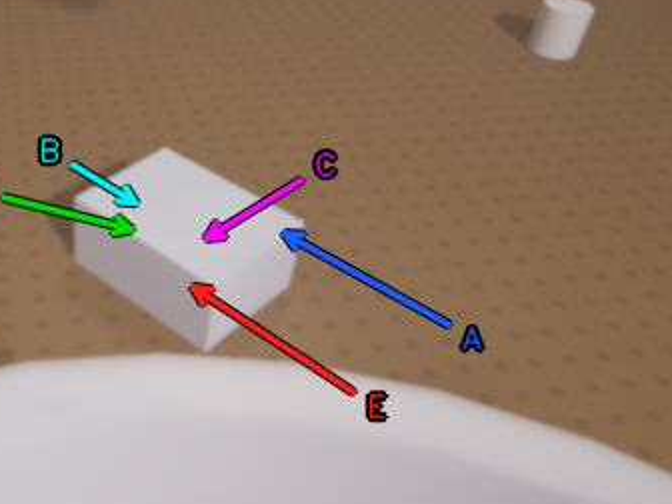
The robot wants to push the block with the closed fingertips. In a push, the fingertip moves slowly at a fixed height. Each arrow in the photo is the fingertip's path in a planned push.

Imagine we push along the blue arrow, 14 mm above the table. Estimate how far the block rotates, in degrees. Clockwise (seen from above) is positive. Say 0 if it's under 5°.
-10
